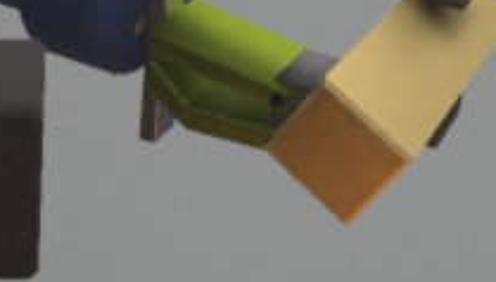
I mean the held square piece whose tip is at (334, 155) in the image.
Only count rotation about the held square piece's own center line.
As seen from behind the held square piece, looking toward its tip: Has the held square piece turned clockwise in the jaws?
no
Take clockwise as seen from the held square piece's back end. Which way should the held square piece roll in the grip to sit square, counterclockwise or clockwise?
clockwise
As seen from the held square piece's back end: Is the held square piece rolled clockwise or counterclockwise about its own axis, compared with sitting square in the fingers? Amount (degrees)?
counterclockwise, 29°
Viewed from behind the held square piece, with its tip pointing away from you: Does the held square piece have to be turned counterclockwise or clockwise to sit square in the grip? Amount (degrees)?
clockwise, 29°
